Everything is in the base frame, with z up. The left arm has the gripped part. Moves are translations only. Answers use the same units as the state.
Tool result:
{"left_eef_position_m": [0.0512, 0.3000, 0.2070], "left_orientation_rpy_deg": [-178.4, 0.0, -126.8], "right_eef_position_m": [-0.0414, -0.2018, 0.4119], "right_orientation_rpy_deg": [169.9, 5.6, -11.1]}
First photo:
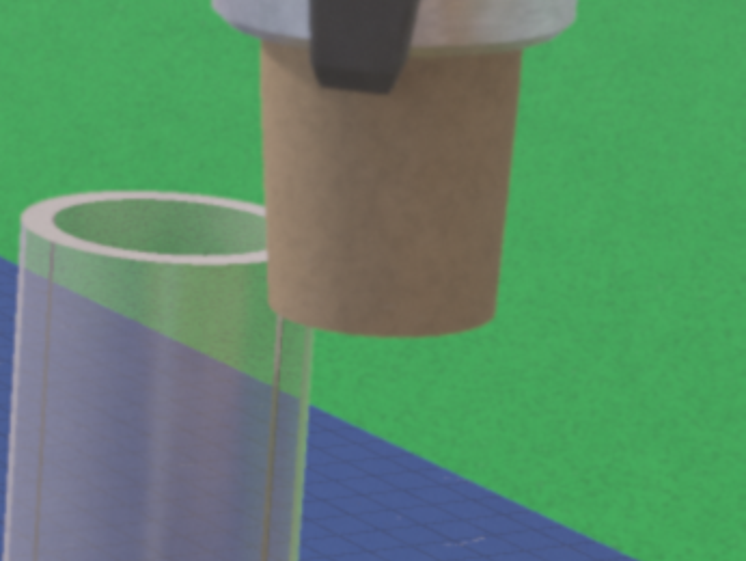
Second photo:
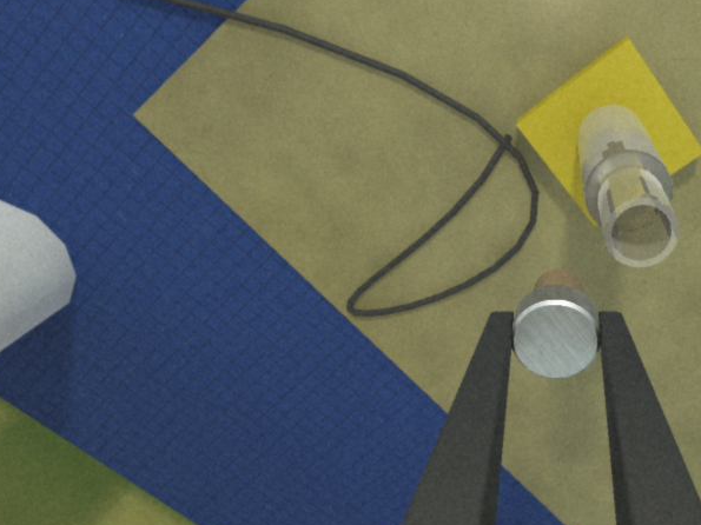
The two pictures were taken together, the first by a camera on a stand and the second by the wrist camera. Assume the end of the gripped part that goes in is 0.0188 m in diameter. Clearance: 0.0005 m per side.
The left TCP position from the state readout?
[0.0512, 0.3000, 0.2070]
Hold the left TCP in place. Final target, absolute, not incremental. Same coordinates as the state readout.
[0.0512, 0.3000, 0.2070]
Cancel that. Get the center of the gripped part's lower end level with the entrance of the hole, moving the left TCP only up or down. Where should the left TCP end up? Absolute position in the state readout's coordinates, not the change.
[0.0512, 0.3000, 0.2047]
